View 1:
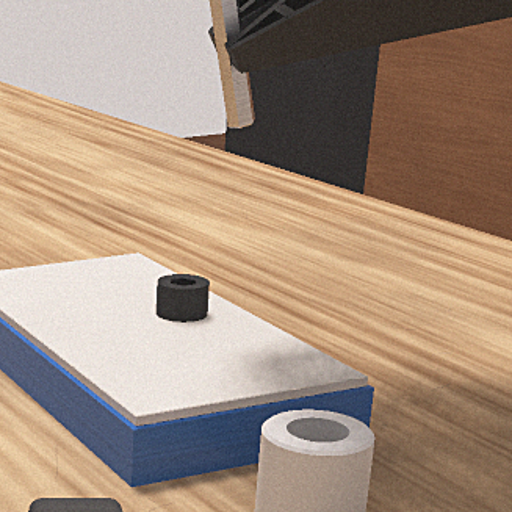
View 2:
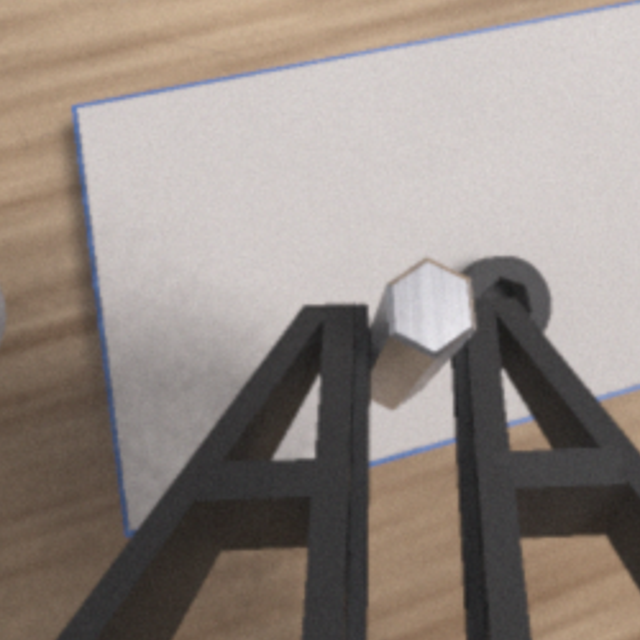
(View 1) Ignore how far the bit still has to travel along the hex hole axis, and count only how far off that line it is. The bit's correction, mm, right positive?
-12 mm

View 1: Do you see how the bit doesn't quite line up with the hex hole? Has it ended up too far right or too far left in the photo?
It's ended up too far right.

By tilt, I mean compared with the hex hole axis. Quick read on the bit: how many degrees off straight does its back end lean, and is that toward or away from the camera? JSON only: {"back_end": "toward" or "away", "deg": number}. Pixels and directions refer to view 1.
{"back_end": "toward", "deg": 5}

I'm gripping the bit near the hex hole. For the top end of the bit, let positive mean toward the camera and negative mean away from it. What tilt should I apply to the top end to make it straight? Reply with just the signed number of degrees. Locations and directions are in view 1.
-5

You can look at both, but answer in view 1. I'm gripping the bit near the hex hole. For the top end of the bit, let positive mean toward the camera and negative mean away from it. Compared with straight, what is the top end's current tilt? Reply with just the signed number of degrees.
5

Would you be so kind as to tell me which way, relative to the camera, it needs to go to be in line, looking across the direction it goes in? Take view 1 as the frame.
Away from the camera

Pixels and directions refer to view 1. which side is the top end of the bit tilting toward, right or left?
left
